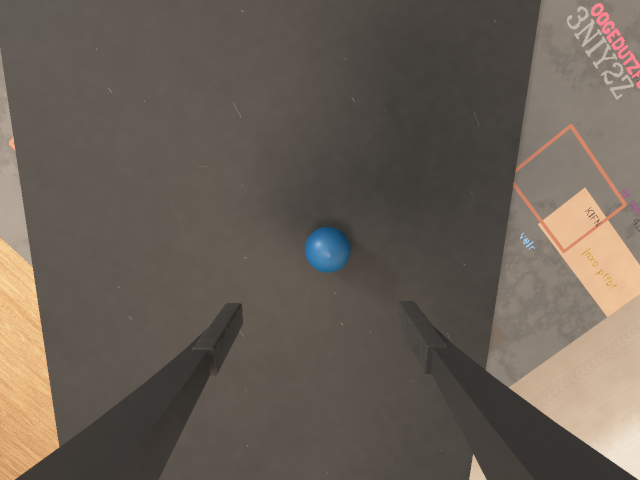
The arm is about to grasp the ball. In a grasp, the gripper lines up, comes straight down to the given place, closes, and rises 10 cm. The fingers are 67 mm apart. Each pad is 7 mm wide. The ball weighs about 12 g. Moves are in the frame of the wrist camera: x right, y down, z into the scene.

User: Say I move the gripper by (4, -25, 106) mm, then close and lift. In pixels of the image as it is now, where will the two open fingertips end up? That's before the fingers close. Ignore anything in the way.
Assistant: (281, 249) and (368, 248)

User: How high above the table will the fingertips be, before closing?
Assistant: 8 mm

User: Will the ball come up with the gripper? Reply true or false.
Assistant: true

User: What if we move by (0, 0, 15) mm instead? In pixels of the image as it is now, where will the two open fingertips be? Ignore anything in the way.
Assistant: (250, 306) and (389, 305)

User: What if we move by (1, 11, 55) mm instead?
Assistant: (266, 311) and (376, 310)

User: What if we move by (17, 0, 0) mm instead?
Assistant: (282, 313) and (436, 312)

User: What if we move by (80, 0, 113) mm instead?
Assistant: (379, 280) and (464, 279)

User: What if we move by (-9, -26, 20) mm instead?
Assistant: (235, 253) and (369, 251)

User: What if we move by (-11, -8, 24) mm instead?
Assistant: (233, 287) and (364, 285)

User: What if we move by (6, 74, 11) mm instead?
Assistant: (260, 465) and (403, 463)

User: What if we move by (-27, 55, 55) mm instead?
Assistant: (220, 383) and (330, 381)
